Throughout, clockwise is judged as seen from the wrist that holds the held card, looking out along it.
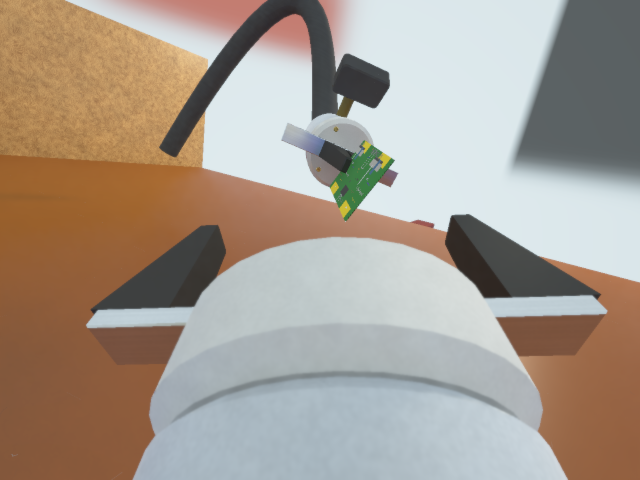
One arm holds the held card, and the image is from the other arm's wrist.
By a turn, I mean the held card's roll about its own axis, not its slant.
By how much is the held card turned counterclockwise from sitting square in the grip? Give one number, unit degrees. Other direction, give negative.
12
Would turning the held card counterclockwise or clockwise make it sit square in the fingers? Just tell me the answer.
clockwise
